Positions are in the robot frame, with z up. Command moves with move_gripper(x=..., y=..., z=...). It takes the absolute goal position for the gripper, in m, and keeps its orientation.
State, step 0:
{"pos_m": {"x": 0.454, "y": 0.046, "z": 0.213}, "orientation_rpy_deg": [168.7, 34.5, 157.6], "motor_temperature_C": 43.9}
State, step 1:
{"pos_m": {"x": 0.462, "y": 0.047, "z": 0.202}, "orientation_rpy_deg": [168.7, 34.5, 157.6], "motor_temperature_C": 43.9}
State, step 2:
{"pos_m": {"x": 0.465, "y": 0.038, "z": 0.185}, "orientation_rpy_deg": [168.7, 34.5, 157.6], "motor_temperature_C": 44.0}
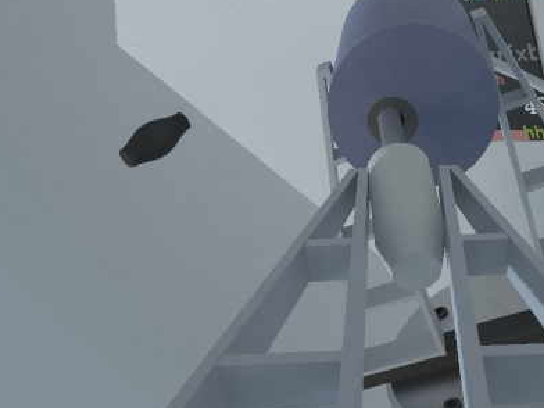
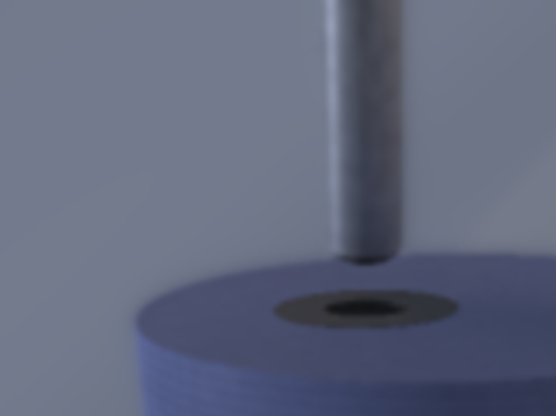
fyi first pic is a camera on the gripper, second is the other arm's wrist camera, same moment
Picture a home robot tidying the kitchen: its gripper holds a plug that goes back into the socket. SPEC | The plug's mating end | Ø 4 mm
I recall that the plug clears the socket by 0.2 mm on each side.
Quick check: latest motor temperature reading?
44.0 C
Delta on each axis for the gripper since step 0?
{"x": 0.011, "y": -0.008, "z": -0.028}
